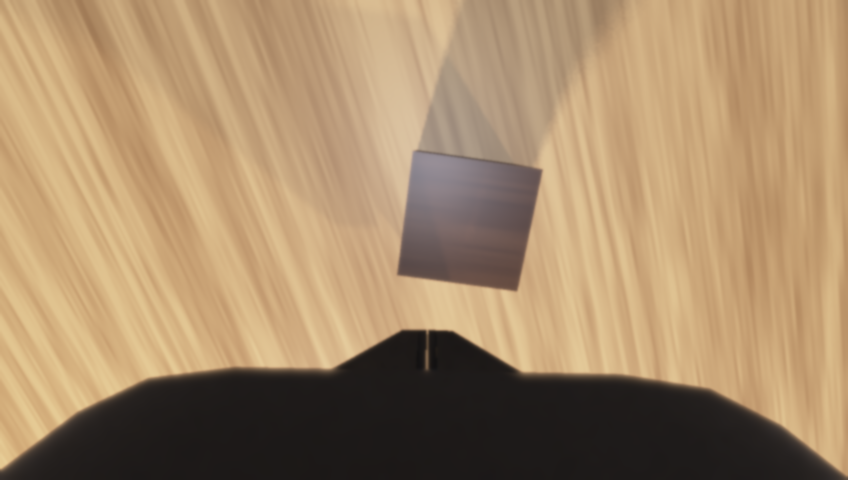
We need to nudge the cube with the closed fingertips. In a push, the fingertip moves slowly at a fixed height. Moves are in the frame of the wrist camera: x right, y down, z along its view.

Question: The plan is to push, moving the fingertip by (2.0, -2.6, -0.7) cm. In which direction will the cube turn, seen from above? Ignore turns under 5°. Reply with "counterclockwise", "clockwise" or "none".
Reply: counterclockwise
